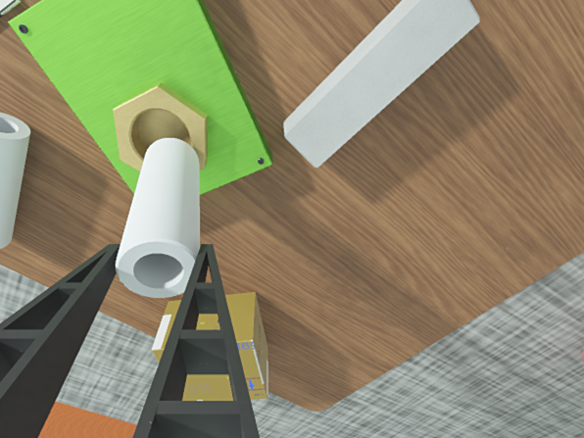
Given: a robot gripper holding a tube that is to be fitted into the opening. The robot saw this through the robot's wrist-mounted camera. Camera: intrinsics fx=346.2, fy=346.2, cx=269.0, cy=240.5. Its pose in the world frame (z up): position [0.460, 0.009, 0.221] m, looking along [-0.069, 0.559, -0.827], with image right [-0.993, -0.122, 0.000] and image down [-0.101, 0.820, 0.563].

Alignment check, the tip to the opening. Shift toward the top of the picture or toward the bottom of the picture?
Up

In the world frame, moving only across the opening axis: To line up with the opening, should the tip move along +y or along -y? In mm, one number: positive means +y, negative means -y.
-11

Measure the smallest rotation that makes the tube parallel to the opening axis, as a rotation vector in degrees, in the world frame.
[3, 10, 0]

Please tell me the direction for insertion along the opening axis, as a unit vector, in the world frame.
[0.00, 0.00, -1.00]

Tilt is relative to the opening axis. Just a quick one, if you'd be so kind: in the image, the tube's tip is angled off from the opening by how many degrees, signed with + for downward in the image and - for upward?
-4°

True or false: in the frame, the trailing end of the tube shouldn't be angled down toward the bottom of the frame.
True

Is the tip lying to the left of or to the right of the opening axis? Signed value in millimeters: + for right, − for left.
5

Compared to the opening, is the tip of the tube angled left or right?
Left.

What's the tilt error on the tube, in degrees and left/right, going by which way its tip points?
9° left

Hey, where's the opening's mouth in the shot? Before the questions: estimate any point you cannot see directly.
(160, 140)

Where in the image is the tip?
(172, 163)

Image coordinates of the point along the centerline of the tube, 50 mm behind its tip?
(166, 211)

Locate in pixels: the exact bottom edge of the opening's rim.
(165, 168)

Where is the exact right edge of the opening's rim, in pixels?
(190, 140)

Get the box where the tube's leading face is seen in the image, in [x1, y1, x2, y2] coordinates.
[145, 138, 199, 186]

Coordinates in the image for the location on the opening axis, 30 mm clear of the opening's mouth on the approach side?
(145, 160)

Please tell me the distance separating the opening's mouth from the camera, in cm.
21.1 cm

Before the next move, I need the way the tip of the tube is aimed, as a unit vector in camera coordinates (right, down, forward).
[-0.16, -0.61, 0.77]

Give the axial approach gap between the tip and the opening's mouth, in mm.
4 mm

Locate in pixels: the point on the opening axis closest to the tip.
(159, 142)

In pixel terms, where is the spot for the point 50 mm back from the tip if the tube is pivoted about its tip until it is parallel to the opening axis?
(146, 205)

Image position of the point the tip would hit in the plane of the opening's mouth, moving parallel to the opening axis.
(174, 160)
